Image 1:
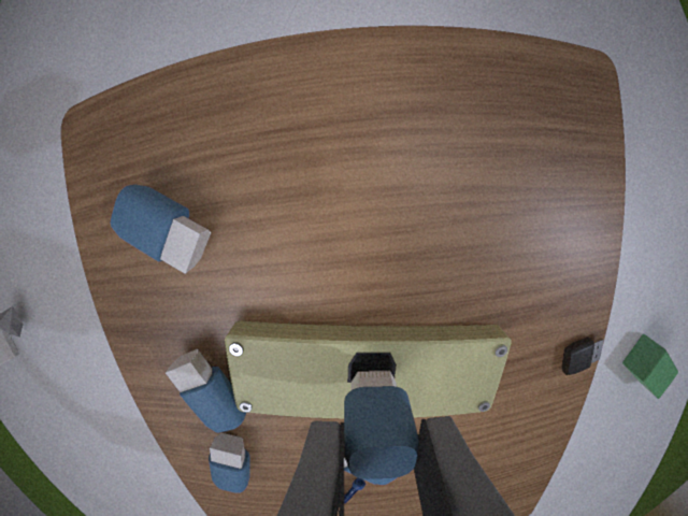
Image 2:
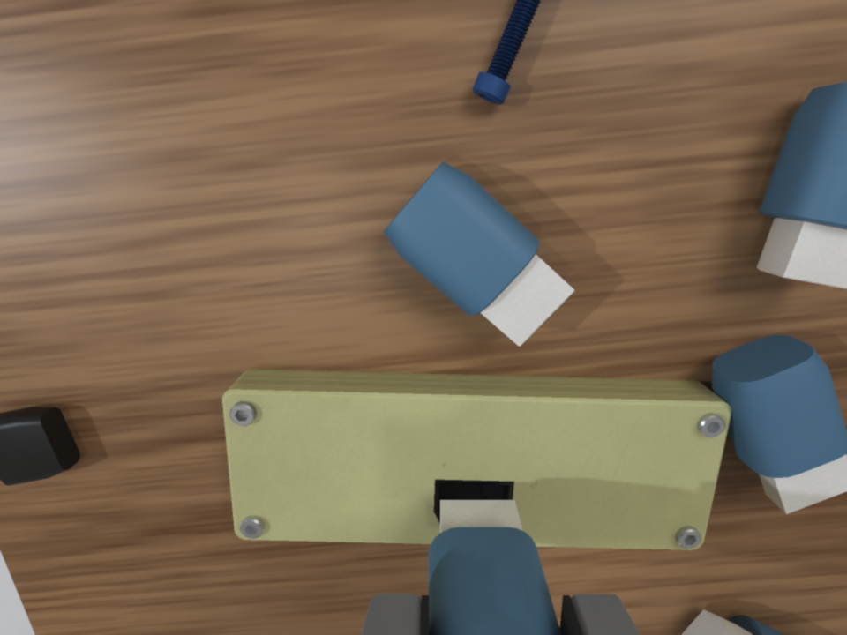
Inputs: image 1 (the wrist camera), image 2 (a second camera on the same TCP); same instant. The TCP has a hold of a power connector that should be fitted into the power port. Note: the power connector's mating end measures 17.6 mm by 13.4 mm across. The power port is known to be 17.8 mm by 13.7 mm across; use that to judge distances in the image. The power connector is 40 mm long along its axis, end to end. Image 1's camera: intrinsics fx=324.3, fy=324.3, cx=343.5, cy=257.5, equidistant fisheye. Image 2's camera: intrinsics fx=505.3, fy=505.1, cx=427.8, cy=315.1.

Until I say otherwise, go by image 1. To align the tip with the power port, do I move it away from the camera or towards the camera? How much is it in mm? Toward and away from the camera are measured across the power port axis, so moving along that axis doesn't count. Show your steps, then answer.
Image 1: tip at (373, 384), power port at (372, 368)
Image 2: tip at (476, 523), power port at (473, 507)
Let g be the gap along the axis, d the offset away from image 1's camera, and s the offset to the right in image 1
s ≈ -0.4 mm
In image 1 it looks 6.7 mm out along the axis: 0.59 g + 0.81 d = 6.7
In image 2 it looks 3.7 mm out along the axis: 0.6 g - 0.8 d + 0.01 s = 3.7
Solving: g = 8.7 mm, d = 1.9 mm
Final answer: Towards, 1.9 mm
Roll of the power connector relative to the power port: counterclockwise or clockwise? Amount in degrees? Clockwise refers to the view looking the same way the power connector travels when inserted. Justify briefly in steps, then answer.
Across its tip, its midline runs from (351, 384) to (395, 383)
Matched to the power port, that would run from (351, 384) to (395, 384)
So it's rolled about 2° counterclockwise
Final answer: Counterclockwise, 2°
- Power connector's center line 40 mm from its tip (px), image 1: (382, 463)
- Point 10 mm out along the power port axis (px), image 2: (476, 534)
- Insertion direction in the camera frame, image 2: [0.00, -0.28, 0.96]
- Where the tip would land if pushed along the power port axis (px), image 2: (473, 500)
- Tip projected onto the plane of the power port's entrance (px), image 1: (371, 371)
